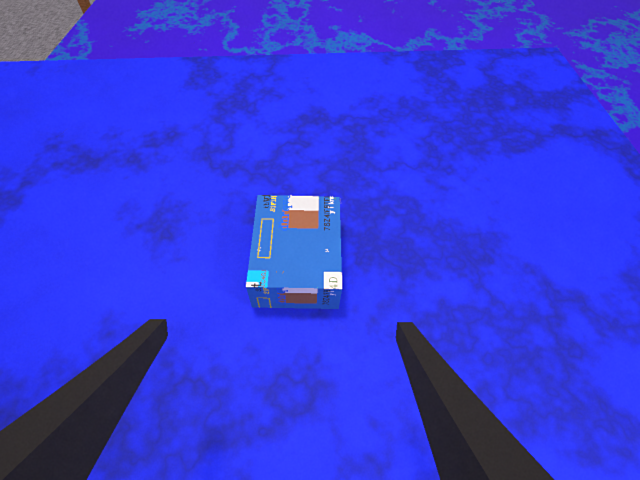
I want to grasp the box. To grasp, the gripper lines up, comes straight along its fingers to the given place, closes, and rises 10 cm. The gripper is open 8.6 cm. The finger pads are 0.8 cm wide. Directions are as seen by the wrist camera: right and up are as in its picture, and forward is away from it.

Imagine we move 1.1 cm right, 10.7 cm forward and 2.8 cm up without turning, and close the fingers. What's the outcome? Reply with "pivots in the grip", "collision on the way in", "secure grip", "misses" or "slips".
secure grip

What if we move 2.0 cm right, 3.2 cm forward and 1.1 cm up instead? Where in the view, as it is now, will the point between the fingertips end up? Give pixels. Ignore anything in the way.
(332, 287)

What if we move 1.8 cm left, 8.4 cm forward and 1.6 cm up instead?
(265, 268)
